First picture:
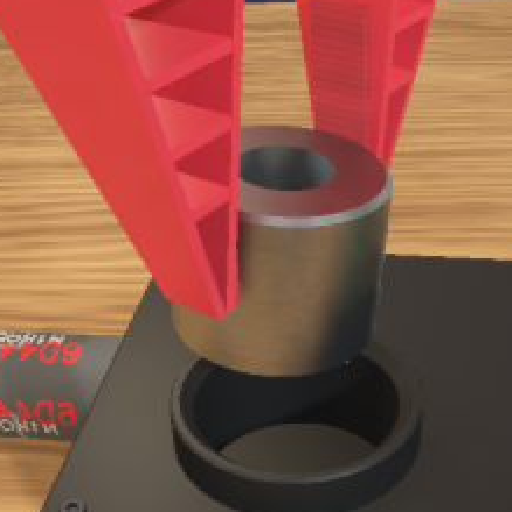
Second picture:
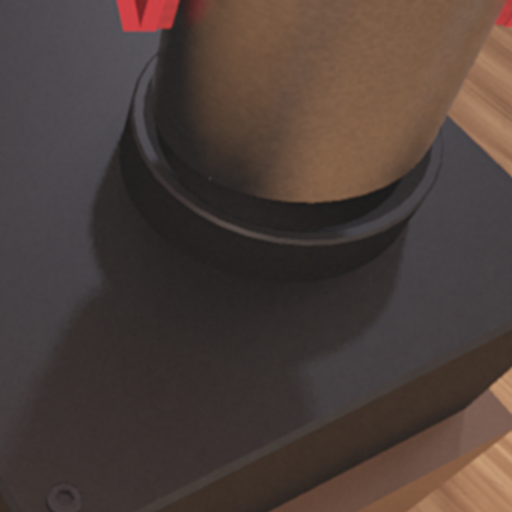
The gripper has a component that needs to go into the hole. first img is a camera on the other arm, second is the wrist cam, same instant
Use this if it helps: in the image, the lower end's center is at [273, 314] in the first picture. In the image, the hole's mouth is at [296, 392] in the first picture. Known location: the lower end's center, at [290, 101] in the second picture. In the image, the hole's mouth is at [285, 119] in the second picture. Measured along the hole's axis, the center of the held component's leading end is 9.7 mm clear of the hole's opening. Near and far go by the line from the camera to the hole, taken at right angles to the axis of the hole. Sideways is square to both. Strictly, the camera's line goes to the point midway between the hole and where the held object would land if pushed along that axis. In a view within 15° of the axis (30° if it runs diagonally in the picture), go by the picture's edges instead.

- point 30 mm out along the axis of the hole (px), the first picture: [290, 223]
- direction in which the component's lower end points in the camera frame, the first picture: [-0.01, 0.87, 0.50]
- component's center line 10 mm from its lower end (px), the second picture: [316, 22]
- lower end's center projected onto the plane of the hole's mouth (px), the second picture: [262, 161]
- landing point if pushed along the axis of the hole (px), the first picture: [275, 363]
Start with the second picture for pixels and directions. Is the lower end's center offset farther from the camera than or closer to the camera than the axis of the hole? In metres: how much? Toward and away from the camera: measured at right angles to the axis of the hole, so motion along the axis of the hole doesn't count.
closer, 0.0080 m
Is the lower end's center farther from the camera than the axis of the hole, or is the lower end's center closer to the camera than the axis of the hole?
closer
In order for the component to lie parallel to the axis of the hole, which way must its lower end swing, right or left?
left
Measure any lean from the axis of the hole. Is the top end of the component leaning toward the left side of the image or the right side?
Left side
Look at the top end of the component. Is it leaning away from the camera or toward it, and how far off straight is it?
Away from the camera, 2 degrees
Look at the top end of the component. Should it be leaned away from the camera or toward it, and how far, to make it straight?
Toward the camera, 2 degrees
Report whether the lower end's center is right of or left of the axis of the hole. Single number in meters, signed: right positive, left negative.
-0.0004
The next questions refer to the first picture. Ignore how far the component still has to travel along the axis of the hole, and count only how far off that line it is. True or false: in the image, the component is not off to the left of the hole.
False
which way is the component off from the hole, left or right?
left
